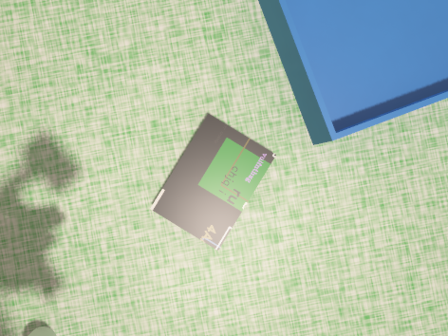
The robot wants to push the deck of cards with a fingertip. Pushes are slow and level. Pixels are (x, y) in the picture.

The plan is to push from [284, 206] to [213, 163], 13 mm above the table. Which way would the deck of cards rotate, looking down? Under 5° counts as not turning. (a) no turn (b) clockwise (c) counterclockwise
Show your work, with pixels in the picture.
In the picture, it goes mostly left.
The center of mass is at [213, 181].
The push's line passes above the center of mass.
Pushing left, above the center of mass, turns it counterclockwise.
Answer: c
